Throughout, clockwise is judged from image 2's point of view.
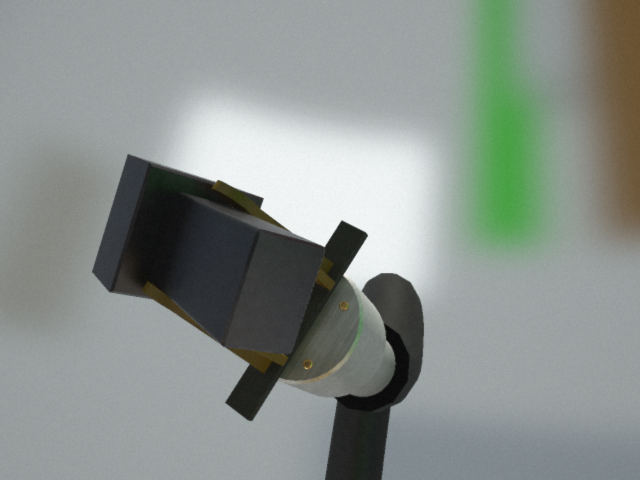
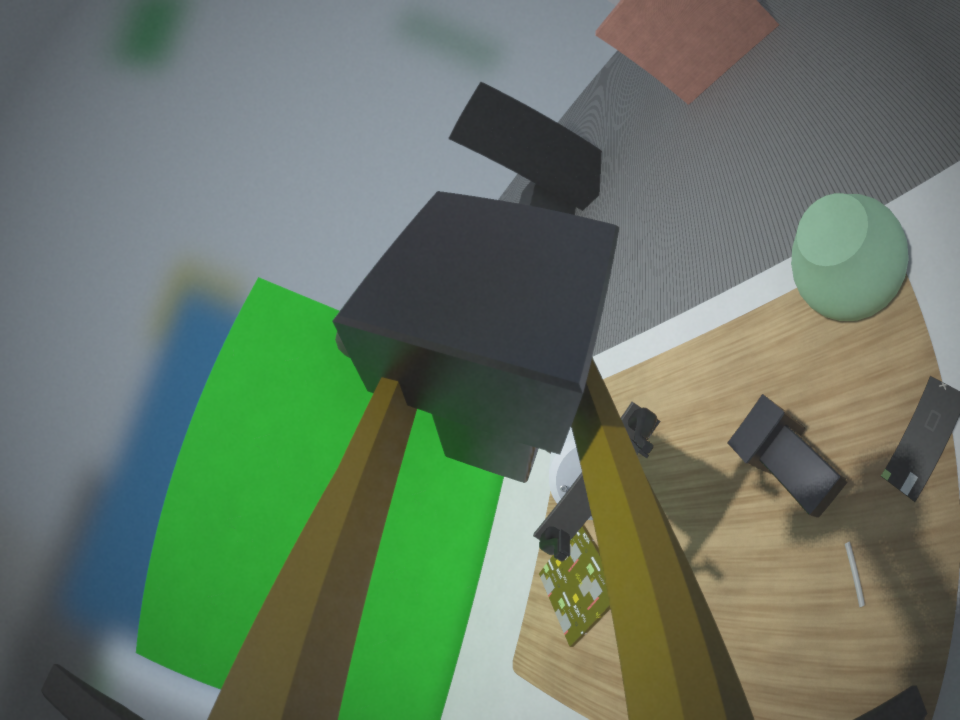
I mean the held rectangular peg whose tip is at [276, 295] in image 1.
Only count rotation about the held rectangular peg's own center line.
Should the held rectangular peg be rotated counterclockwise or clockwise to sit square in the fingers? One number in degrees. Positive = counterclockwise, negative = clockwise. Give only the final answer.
+18.9
